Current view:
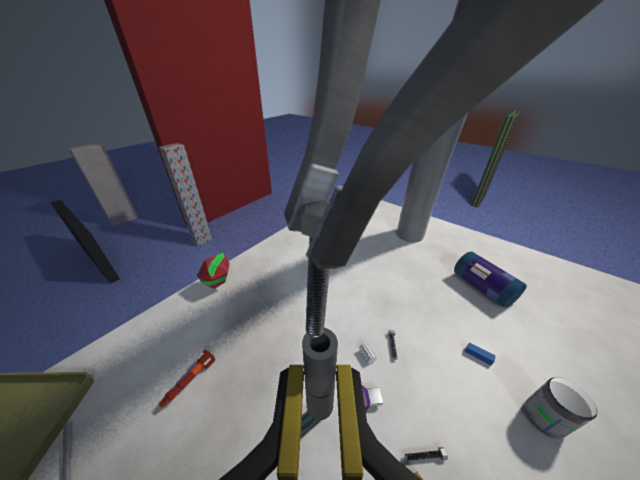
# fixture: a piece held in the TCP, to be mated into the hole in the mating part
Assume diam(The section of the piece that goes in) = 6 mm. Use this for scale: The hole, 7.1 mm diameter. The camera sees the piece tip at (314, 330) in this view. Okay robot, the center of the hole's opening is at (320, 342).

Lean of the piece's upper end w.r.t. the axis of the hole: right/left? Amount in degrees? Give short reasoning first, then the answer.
Leading end at (314, 330)
30 mm back along its center line: (320, 250)
If it were straight, that would be at (313, 256)
The difference has a component of 6.8 px right
At about 4.01 px/mm, that's 6.8 / 4.01 = 1.7 mm
Its upper end leans asin(1.7 / 30) = 3° that way, so its leading end points left
Answer: 3° right

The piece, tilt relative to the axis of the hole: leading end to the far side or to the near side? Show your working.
Leading end at (314, 330)
30 mm back along its center line: (320, 250)
If it were straight, that would be at (313, 256)
The difference has a component of 6.2 px to the far side
At about 2.54 px/mm, that's 6.2 / 2.54 = 2.4 mm
Its upper end leans asin(2.4 / 30) = 5° that way, so its leading end points to the near side
Answer: Near side

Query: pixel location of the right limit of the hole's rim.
(330, 342)

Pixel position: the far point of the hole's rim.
(319, 333)

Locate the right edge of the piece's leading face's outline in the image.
(323, 330)

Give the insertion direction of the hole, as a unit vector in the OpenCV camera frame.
[0.00, 0.81, 0.59]

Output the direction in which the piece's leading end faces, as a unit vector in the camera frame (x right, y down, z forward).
[-0.05, 0.85, 0.52]

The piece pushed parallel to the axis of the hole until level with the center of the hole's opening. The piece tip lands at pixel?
(315, 344)
